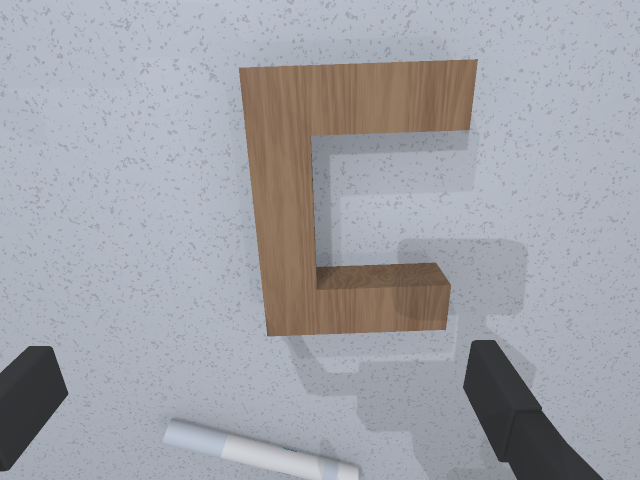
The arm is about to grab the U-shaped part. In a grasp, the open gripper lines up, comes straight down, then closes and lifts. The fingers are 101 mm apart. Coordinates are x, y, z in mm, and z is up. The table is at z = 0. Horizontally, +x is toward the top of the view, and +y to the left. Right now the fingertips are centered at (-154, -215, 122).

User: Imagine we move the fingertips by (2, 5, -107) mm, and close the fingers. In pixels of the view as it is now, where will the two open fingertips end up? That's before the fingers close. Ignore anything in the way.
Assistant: (180, 217) and (379, 215)

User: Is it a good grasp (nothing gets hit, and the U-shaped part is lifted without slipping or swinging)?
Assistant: Yes

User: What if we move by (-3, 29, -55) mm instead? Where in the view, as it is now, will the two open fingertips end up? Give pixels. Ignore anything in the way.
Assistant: (76, 275) and (339, 272)

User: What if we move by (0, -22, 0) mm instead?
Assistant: (150, 369) and (551, 363)

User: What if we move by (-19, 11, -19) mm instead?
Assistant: (77, 375) and (399, 370)

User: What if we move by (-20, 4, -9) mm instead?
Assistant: (86, 403) and (431, 398)

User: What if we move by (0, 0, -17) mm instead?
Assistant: (99, 327) and (445, 323)
